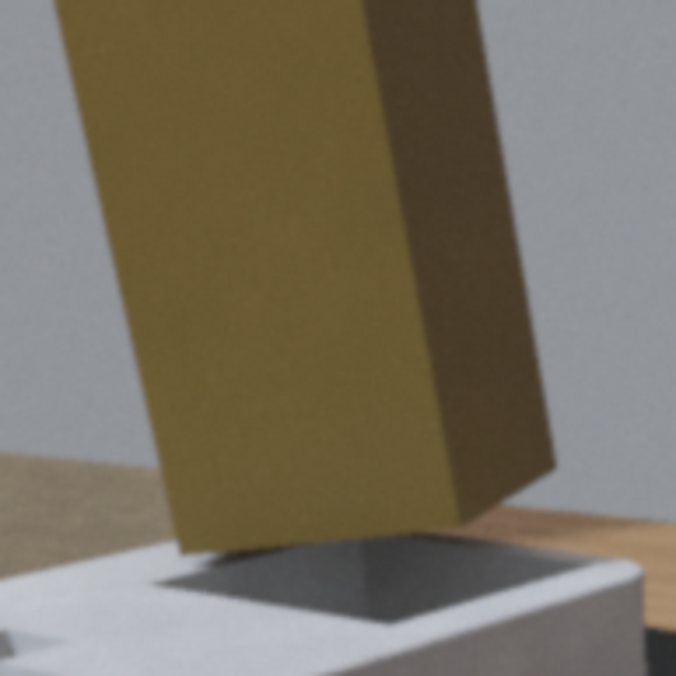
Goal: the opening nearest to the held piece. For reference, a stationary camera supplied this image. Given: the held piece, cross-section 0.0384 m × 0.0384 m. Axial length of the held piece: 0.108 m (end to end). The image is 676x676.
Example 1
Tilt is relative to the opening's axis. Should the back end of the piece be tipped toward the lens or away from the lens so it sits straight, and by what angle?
Toward the lens, 2°
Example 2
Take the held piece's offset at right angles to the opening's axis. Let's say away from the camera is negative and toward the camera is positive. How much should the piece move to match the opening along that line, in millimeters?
+18 mm
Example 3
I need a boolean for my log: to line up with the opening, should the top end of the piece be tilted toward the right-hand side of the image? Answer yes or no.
yes
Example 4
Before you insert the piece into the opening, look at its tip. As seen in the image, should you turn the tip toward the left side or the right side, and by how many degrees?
The left side, 8 degrees
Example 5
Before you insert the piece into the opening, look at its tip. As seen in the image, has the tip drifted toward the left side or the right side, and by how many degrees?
The right side, 8 degrees
